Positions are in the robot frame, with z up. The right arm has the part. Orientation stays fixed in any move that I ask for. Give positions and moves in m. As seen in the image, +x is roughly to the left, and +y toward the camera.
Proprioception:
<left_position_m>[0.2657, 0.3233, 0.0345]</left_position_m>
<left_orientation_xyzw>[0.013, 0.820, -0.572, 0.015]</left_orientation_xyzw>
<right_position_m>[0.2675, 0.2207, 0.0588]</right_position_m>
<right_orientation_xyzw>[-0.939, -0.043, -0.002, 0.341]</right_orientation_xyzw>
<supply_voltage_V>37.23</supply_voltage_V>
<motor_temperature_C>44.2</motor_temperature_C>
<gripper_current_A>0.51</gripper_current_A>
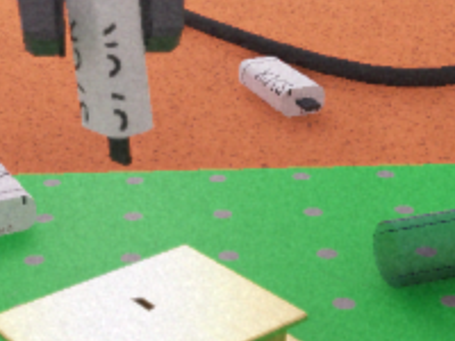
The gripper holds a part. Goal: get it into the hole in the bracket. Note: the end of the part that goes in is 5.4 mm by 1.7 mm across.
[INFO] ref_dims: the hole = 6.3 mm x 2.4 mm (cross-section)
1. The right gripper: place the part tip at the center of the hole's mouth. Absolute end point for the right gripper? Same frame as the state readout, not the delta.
[0.2644, 0.2226, 0.0307]
